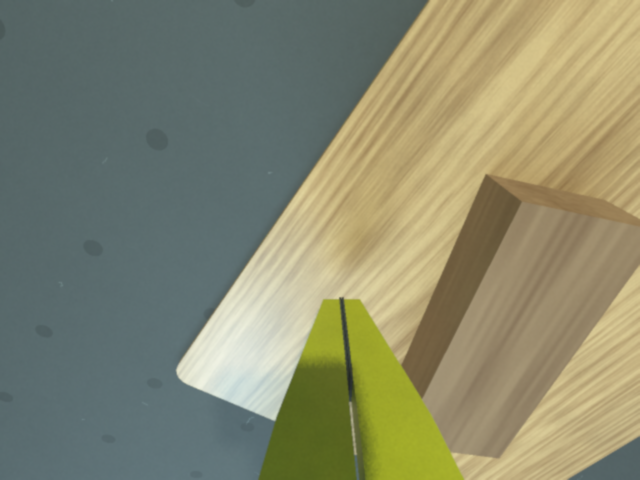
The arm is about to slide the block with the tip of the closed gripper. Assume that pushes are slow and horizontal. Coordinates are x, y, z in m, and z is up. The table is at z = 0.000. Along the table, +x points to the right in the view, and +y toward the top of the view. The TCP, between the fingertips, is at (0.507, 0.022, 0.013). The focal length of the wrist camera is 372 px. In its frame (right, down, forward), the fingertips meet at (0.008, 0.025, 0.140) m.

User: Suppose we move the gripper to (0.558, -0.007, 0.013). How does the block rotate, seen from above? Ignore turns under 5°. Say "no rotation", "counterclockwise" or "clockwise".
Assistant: counterclockwise

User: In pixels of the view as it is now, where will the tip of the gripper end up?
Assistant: (461, 364)

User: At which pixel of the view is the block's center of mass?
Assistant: (493, 332)
